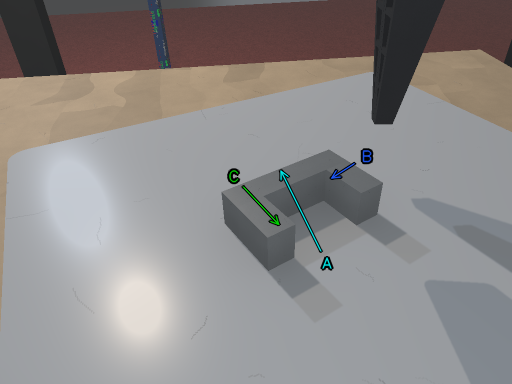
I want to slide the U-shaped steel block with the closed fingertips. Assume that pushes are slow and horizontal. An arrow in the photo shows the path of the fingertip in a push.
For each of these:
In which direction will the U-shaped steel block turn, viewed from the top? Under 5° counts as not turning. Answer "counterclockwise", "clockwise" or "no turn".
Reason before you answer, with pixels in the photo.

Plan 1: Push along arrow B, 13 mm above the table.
Center of mass: (296, 199)
Path: (354, 163) to (331, 178)
Looking along the push, its line passes 1 mm left of the center of mass.
That leaves almost no lever to turn it.
Answer: no turn
